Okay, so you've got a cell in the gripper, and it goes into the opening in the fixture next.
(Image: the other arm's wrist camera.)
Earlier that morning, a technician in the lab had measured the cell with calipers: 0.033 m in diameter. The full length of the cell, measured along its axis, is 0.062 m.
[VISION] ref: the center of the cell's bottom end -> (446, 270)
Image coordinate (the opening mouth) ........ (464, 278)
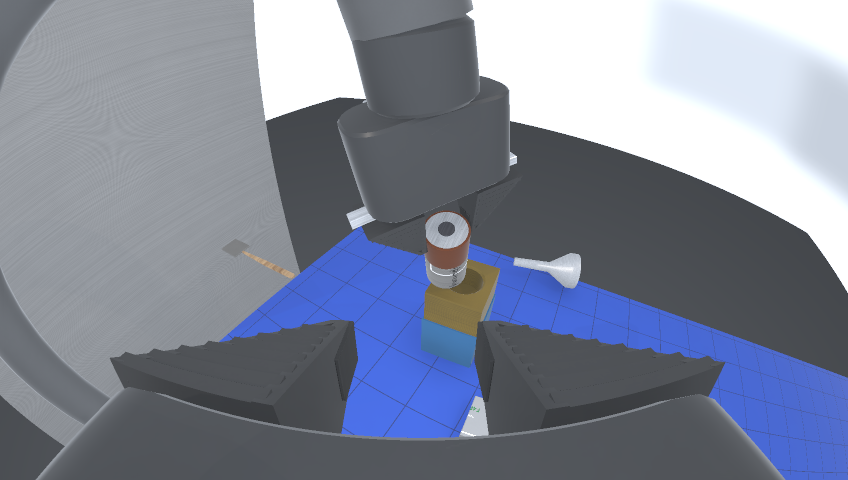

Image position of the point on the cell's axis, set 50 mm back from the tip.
(446, 238)
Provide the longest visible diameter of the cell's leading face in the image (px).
39 px
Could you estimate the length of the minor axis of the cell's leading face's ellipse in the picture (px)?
35 px
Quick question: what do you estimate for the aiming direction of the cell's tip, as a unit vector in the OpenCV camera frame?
[0.06, 0.55, 0.83]
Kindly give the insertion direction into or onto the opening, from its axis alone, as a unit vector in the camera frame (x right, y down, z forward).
[-0.02, 0.81, 0.59]
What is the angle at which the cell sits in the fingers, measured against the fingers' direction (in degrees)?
13°
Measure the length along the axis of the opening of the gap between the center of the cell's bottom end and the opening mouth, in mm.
10 mm
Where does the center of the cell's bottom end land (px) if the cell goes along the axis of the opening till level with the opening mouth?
(445, 279)
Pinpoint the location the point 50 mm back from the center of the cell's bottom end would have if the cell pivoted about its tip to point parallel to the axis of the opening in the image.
(450, 220)
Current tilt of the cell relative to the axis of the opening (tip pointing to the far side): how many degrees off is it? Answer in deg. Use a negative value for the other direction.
+21
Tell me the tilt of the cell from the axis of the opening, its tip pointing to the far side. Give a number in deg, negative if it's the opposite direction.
+21
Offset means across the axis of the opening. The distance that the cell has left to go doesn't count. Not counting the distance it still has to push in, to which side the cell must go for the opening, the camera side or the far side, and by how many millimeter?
To the far side, 4 mm.
